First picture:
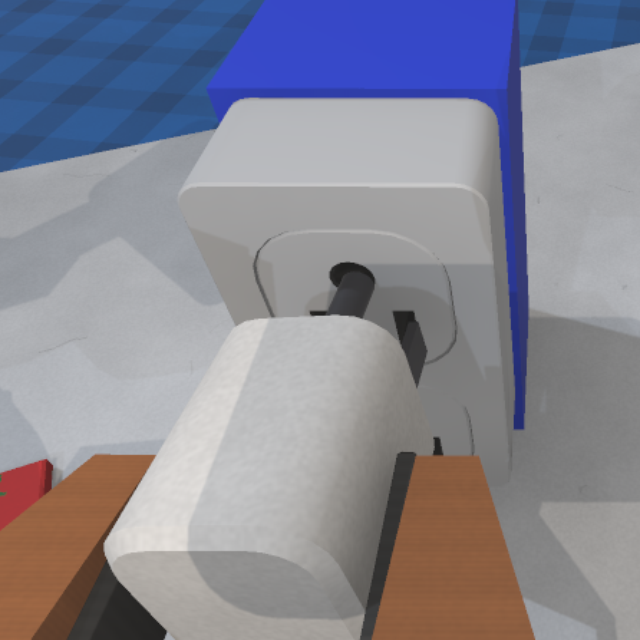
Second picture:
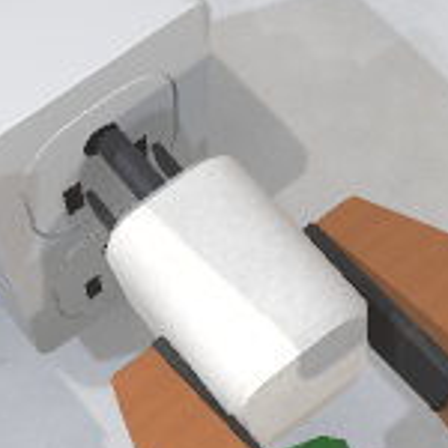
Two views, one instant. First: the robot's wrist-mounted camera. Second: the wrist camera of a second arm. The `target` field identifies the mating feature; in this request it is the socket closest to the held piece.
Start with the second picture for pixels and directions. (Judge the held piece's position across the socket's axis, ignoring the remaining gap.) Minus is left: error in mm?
1.5 mm

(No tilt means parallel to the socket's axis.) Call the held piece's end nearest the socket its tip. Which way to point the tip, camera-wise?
Toward the camera.

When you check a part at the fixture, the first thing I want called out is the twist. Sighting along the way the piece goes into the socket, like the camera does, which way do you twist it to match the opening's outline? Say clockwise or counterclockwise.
clockwise

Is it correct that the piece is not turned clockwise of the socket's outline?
Yes

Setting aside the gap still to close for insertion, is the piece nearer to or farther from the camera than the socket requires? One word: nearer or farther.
farther

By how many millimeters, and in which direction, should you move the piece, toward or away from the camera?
0.8 mm toward the camera

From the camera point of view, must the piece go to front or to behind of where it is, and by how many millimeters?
To front, 0.8 mm
